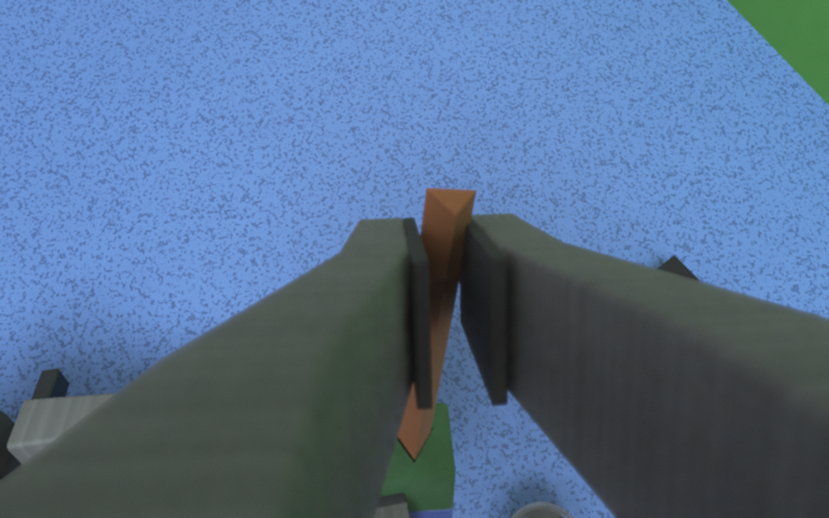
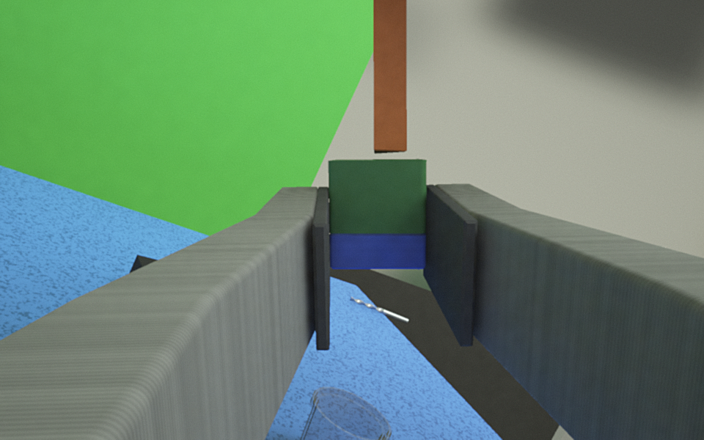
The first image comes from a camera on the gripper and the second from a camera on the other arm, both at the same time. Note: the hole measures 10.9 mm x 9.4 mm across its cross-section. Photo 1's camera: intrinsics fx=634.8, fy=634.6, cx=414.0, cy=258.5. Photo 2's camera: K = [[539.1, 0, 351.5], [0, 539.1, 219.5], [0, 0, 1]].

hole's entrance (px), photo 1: [412, 439]
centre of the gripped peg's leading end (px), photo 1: [413, 442]
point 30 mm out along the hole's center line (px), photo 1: [411, 363]
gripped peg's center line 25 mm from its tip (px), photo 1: [423, 378]
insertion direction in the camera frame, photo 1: [0.00, 0.75, 0.66]
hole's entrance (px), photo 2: [377, 159]
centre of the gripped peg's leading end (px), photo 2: [384, 152]
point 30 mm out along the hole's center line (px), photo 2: [376, 26]
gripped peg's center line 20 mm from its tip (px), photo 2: [384, 65]
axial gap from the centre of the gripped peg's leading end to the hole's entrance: 1.8 mm
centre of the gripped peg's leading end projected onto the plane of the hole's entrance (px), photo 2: [384, 159]
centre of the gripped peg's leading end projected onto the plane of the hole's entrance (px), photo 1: [413, 445]

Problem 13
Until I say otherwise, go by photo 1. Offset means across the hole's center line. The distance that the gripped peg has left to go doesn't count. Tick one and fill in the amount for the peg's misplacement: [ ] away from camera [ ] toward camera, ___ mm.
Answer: Toward camera, 1.8 mm

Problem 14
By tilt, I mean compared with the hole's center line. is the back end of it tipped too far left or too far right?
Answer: right

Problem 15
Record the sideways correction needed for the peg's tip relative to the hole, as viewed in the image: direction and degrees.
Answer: Right, 6°

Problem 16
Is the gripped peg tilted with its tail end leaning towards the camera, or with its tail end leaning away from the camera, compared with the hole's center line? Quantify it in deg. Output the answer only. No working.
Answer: 0°

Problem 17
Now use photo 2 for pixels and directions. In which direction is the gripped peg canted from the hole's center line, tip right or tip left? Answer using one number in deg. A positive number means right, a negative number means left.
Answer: 0
